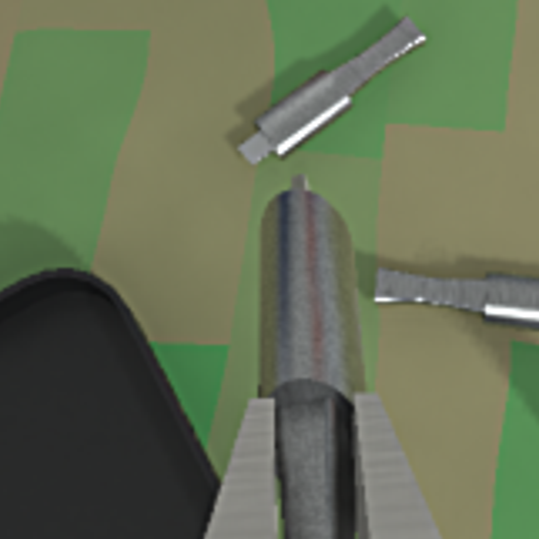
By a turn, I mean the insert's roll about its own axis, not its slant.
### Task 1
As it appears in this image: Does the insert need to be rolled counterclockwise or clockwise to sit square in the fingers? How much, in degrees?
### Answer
clockwise, 14°
